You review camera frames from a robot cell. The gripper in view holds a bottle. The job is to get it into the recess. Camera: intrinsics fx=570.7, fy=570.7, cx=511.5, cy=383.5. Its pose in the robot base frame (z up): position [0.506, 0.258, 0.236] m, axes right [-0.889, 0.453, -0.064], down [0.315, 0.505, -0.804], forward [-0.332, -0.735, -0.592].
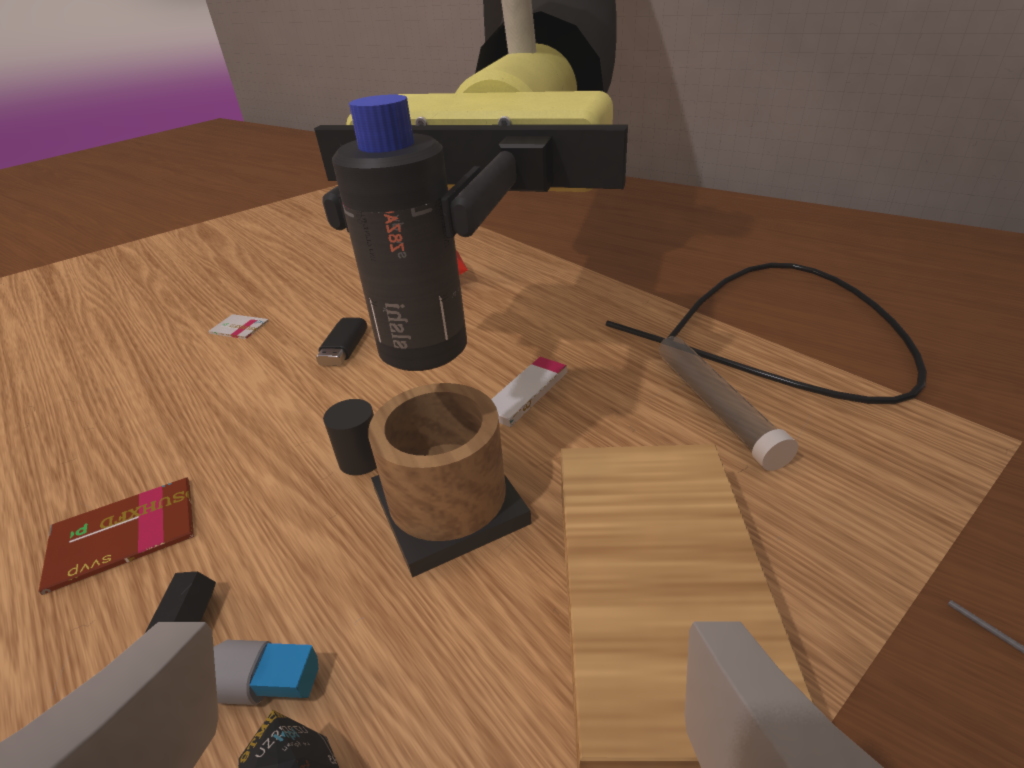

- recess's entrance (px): [433, 421]
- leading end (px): [423, 348]
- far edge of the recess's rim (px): [428, 393]
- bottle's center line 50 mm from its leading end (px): [399, 215]
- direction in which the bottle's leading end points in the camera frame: [0.06, 0.81, 0.59]
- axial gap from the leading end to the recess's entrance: 32 mm
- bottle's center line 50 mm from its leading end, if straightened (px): [399, 215]
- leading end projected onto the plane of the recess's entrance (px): [436, 416]
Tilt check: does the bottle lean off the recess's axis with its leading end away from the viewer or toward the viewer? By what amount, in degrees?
0°
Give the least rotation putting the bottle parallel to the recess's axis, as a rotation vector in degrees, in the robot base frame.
[0, 0, 0]
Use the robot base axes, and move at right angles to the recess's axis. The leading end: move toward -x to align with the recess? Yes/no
no
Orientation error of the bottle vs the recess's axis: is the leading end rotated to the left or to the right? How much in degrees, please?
0°
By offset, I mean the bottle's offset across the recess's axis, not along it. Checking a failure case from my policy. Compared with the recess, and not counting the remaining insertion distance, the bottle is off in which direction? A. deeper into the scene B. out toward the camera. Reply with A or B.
A
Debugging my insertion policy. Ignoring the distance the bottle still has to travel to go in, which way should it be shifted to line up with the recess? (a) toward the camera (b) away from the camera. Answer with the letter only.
a
